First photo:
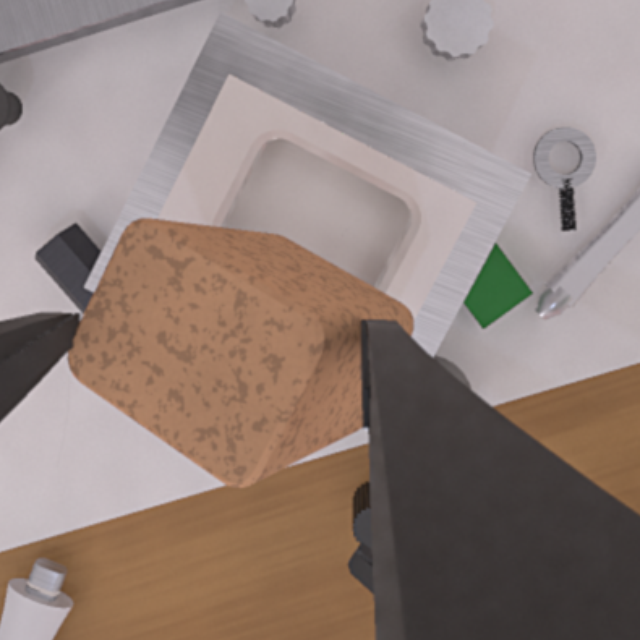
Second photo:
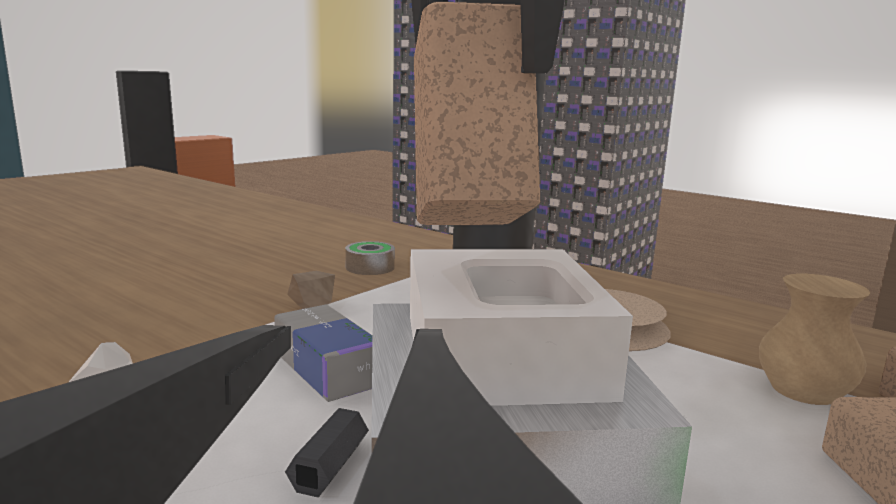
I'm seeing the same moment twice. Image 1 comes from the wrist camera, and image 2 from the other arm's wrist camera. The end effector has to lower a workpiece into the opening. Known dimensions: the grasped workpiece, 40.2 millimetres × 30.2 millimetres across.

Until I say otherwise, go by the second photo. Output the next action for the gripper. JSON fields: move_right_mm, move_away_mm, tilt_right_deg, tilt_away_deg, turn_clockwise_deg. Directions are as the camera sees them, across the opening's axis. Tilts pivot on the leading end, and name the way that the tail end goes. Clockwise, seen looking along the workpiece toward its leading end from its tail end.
{"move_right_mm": 15.5, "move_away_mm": 13.0, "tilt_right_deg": 5, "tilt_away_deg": -21, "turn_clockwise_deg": 1}

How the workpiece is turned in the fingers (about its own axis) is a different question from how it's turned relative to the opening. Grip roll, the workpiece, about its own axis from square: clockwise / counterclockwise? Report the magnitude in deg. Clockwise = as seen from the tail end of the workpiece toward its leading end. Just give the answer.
clockwise, 27°

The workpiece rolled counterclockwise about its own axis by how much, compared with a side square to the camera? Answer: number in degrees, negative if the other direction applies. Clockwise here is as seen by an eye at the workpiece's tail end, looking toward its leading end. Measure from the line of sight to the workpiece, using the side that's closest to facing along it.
10
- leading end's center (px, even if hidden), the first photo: (312, 330)
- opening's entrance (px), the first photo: (315, 227)
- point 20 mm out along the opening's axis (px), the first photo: (310, 236)
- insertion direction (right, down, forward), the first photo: [0.01, -0.09, 1.00]
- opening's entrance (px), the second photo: (522, 279)
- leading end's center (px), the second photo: (473, 215)
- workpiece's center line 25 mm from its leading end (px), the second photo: (471, 129)
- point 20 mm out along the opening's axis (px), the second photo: (526, 216)
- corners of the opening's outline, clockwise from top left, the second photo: (464, 260), (553, 260), (591, 301), (484, 302)
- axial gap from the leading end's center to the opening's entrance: 22 mm
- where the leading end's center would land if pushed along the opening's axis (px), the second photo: (470, 289)
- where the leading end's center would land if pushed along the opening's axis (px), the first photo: (316, 309)

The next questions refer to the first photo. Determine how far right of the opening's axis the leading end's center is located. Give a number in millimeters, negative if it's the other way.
0
